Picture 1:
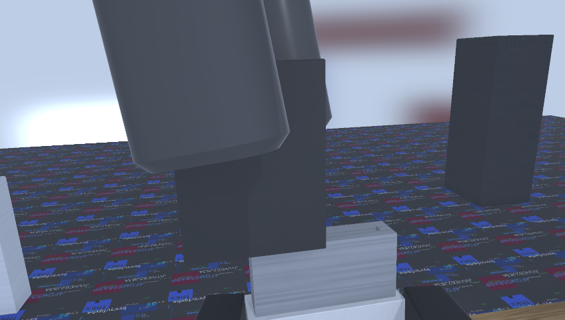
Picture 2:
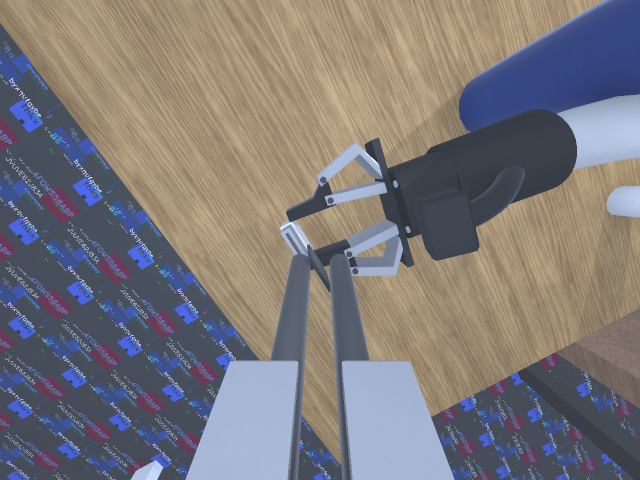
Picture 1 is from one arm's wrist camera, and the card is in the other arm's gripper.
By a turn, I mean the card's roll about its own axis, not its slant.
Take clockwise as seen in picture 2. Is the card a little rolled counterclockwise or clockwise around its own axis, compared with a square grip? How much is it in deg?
30.1° counterclockwise
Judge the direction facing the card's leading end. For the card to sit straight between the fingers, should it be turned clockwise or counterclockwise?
counterclockwise
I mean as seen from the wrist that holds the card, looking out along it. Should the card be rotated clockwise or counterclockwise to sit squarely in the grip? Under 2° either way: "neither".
clockwise
